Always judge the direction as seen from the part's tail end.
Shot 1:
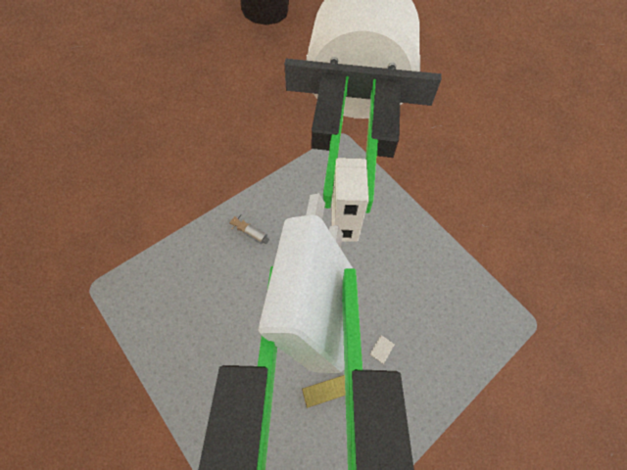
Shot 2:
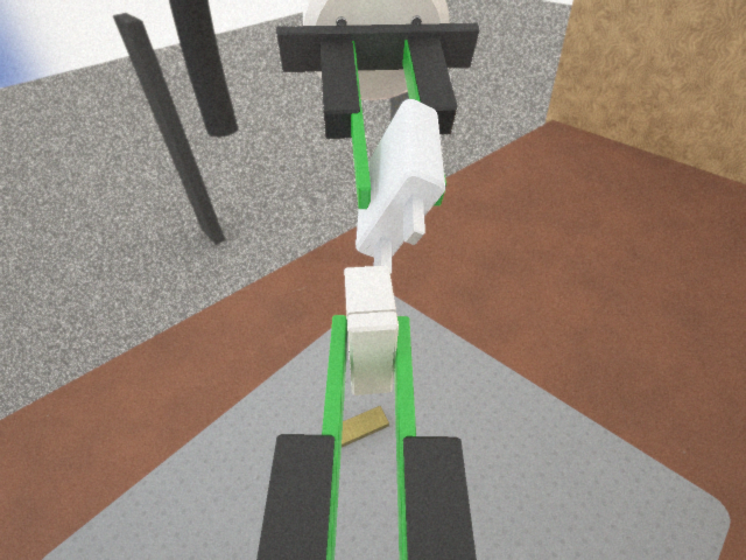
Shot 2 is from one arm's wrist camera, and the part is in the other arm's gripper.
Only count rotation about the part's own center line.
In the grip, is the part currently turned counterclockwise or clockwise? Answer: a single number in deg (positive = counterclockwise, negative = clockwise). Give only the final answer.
24.4

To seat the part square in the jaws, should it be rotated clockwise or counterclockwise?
Clockwise
